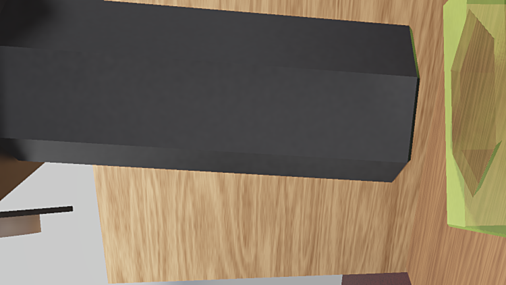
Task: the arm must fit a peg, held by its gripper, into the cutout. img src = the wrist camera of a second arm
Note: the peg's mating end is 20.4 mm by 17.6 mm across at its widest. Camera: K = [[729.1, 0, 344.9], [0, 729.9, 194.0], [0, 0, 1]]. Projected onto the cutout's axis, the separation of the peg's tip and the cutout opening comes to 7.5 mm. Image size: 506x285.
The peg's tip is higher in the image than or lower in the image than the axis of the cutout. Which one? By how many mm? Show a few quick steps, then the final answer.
Leading end at (403, 106), cutout at (470, 103)
Gap along the axis ≈ 7.5 mm
Pushed straight in, it lands at (460, 106)
Its miss has a component of 3.1 px down in the image
Scale that way ≈ 8.01 px/mm
Offset = 3.1 / 8.01 = 0.4 mm
=> Lower, 0.4 mm

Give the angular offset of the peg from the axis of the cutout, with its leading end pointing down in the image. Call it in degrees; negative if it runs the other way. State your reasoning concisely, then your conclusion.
Leading end at (403, 106)
30 mm back along its center line: (165, 90)
If it were straight, that would be at (165, 109)
The difference has a component of 19.0 px up in the image
At about 8.13 px/mm, that's 19.0 / 8.13 = 2.3 mm
Its back end leans asin(2.3 / 30) = 4° that way, so its leading end points down in the image
=> +4

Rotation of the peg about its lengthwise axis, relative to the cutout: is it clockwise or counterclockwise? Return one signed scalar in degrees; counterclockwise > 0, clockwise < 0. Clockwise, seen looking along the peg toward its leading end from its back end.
-17

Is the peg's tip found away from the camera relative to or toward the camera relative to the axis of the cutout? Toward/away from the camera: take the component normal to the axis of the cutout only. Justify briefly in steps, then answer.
Leading end at (403, 106), cutout at (470, 103)
Gap along the axis ≈ 7.5 mm
Pushed straight in, it lands at (460, 106)
Its miss has a component of 10.1 px away from the camera
Scale that way ≈ 2.03 px/mm
Offset = 10.1 / 2.03 = 5.0 mm
=> Away

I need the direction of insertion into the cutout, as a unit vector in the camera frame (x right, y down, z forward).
[1.00, -0.02, 0.09]

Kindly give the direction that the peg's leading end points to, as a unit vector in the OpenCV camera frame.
[0.99, 0.06, 0.11]
